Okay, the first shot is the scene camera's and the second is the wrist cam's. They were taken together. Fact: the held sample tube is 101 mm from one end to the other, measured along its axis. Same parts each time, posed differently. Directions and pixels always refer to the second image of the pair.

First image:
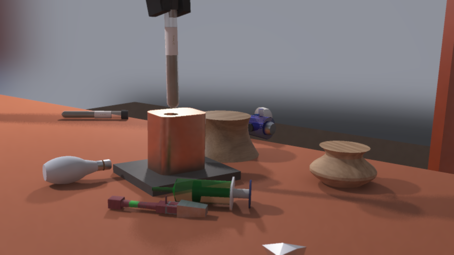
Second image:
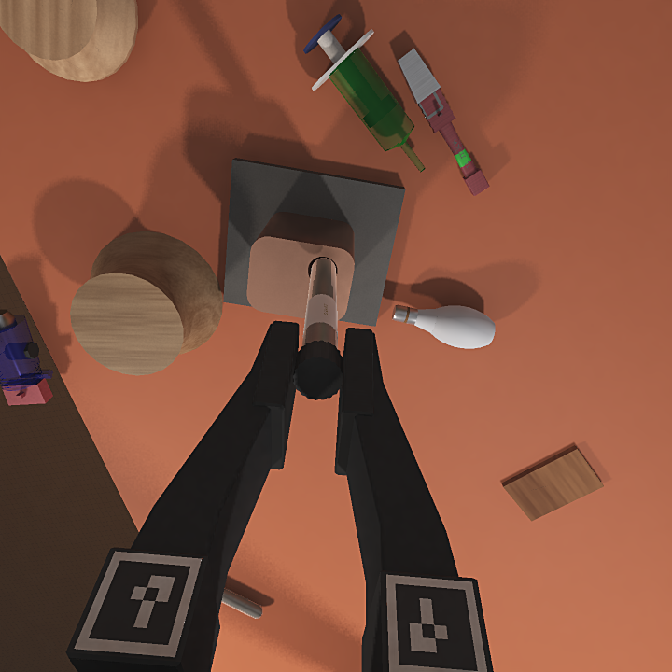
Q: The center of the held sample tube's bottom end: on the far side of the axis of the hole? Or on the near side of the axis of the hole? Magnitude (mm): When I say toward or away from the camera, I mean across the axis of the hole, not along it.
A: near side, 4.6 mm

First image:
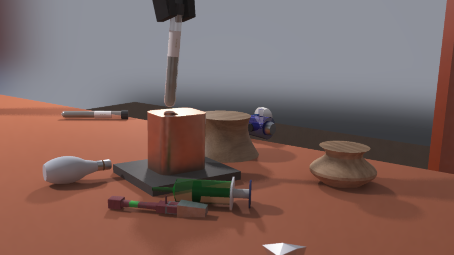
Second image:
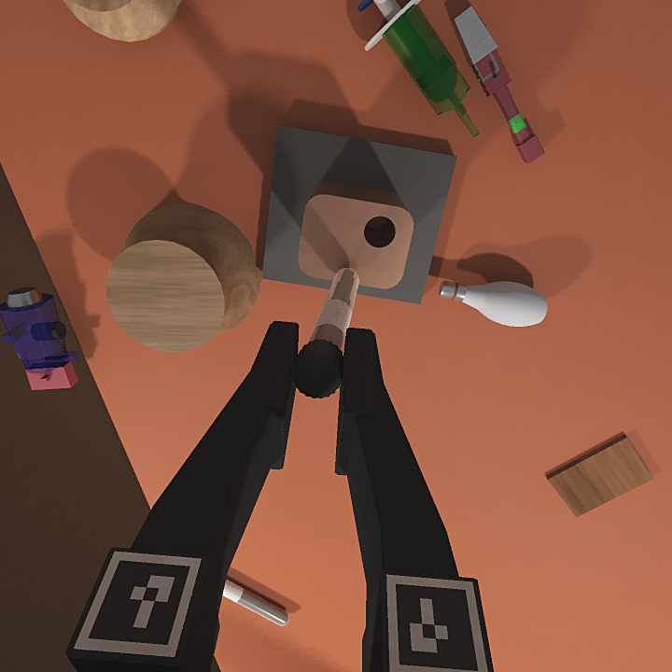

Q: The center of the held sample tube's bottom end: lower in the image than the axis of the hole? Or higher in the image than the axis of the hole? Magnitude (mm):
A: lower, 20.5 mm

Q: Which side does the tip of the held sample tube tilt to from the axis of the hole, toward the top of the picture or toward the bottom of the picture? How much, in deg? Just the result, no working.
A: down, 1°

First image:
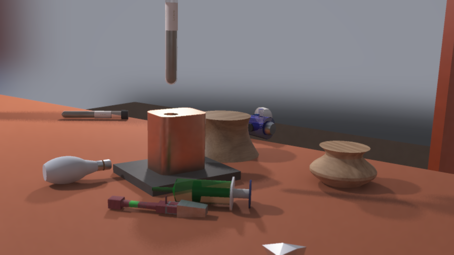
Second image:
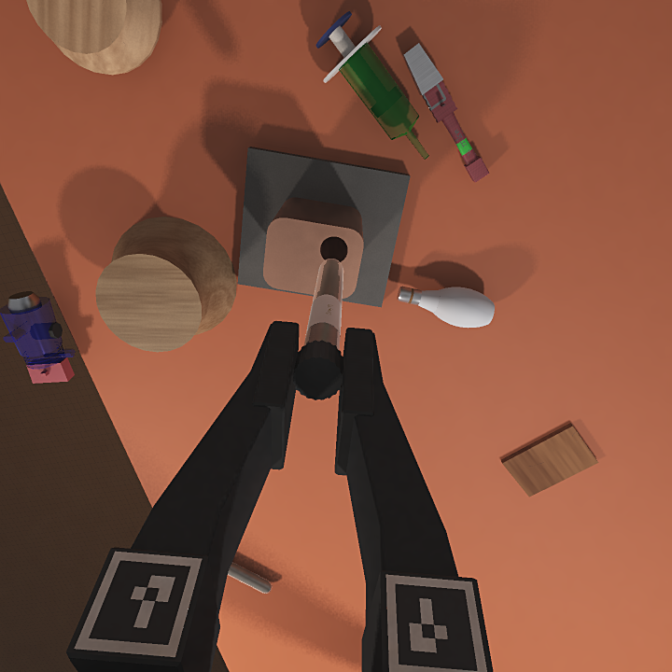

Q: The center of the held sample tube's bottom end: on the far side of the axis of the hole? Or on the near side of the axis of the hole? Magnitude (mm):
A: 0.0 mm

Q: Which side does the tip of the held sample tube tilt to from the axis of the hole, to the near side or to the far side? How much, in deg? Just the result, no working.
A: 0°
